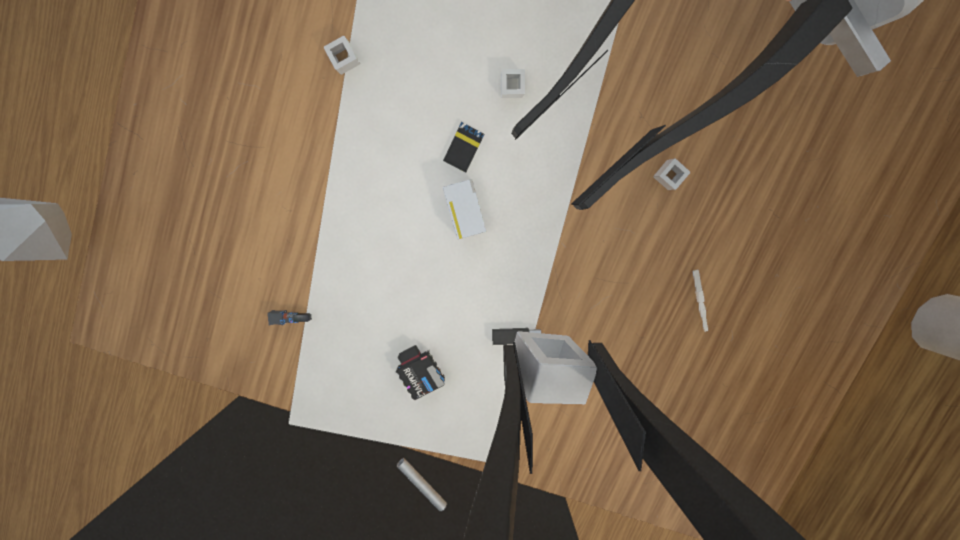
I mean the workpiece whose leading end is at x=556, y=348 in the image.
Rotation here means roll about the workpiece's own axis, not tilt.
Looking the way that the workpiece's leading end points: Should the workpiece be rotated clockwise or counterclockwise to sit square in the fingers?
Counterclockwise
